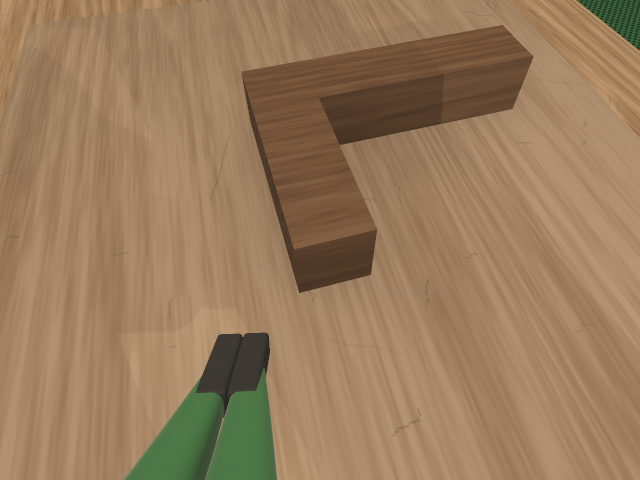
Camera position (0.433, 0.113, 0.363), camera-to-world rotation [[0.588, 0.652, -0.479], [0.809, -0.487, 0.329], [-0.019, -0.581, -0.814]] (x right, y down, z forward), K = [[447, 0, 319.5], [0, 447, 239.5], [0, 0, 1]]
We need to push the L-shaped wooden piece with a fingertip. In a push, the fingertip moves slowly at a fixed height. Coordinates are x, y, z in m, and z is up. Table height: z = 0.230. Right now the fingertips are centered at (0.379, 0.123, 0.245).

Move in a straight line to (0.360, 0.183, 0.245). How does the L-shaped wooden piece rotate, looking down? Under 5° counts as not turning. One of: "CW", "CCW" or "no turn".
CCW
